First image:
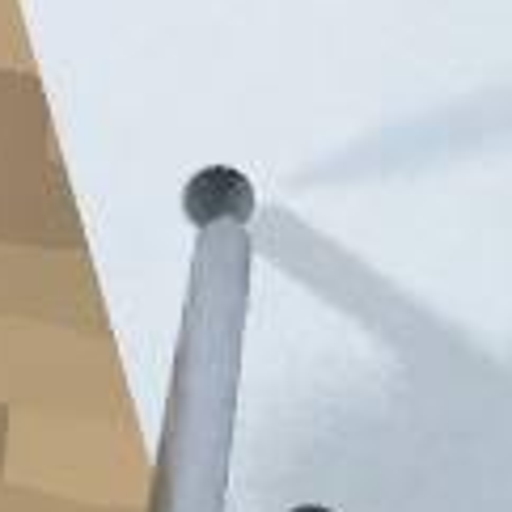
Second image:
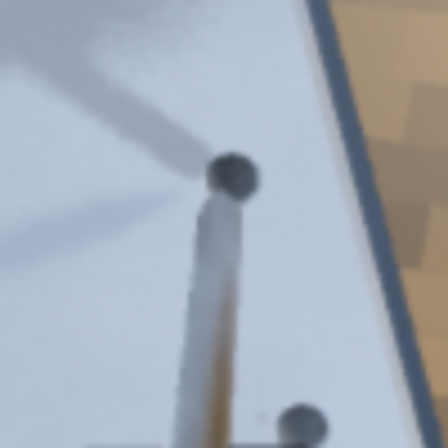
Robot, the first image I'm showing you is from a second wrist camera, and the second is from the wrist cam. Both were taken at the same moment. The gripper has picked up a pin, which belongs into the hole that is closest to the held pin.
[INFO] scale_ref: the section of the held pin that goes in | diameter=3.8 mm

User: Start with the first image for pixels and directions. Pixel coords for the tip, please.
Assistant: (227, 216)
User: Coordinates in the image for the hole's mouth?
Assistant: (219, 201)
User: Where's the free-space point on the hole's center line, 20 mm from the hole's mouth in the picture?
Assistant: (198, 320)
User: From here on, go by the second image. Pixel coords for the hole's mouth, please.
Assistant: (231, 179)
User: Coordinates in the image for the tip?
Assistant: (222, 191)
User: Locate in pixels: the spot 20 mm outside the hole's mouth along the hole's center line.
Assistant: (226, 273)
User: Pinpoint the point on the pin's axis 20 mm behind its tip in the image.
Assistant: (214, 289)
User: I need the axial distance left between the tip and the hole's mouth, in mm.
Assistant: 3
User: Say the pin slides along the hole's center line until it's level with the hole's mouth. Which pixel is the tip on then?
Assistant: (223, 179)
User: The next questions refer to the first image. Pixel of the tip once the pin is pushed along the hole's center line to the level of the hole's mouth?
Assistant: (230, 201)
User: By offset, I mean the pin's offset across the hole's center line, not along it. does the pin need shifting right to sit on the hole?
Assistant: no
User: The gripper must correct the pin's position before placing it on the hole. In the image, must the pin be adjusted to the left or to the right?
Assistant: To the left
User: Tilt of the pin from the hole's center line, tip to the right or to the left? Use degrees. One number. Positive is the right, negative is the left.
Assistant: -0.4
